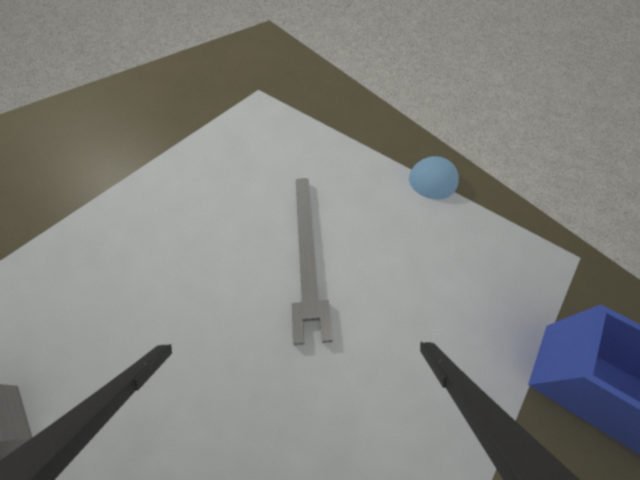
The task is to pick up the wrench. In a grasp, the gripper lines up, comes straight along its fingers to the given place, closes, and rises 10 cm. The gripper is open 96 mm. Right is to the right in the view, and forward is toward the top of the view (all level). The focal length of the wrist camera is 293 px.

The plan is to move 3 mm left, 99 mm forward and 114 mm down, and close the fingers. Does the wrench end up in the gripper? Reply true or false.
true

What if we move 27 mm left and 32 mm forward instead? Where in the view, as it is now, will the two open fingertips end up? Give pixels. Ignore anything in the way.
(129, 273) and (346, 271)

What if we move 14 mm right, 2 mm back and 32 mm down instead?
(229, 364) and (430, 362)

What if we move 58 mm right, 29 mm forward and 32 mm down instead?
(322, 302) and (503, 300)

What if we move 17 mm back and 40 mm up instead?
(80, 388) and (480, 385)
